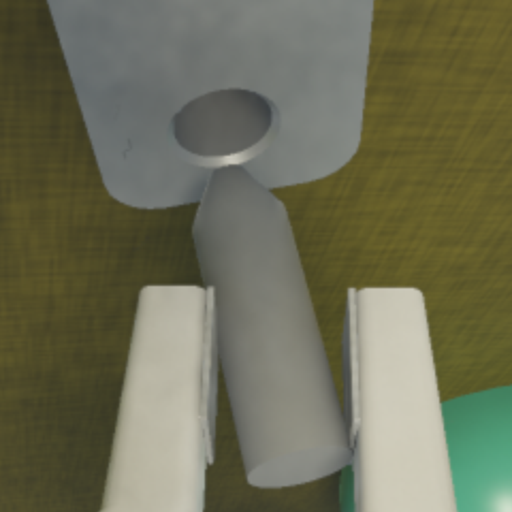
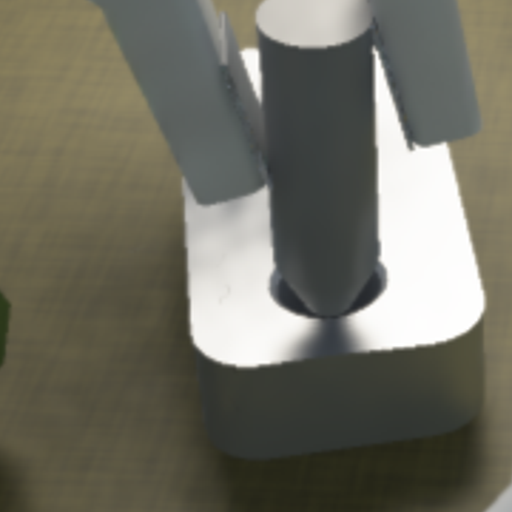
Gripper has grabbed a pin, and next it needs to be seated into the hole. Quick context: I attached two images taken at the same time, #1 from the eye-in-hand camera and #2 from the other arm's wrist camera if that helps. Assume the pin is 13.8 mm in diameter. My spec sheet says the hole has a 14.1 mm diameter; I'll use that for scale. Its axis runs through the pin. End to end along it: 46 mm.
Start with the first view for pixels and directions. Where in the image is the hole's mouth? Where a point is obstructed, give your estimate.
[224, 130]

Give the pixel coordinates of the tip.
[228, 176]

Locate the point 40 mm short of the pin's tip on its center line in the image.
[290, 426]

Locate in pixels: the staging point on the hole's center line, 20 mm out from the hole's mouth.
[251, 247]

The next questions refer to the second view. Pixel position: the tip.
[329, 302]

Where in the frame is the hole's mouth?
[328, 280]

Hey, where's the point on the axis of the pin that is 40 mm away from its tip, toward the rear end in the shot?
[317, 55]

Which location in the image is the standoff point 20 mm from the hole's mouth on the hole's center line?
[319, 163]

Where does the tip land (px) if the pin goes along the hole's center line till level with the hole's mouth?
[330, 316]

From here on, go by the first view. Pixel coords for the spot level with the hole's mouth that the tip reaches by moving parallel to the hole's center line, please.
[225, 164]

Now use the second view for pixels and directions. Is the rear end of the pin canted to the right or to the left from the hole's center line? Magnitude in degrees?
right, 1°

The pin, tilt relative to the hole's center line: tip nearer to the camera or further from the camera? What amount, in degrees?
further, 1°

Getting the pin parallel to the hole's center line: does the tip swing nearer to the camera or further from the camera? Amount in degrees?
nearer, 1°

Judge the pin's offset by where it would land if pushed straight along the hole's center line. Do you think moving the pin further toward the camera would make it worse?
Yes

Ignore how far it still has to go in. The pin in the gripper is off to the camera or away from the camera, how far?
To the camera, 7.5 mm.

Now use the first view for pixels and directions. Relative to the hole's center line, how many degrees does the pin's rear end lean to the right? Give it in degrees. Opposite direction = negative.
1
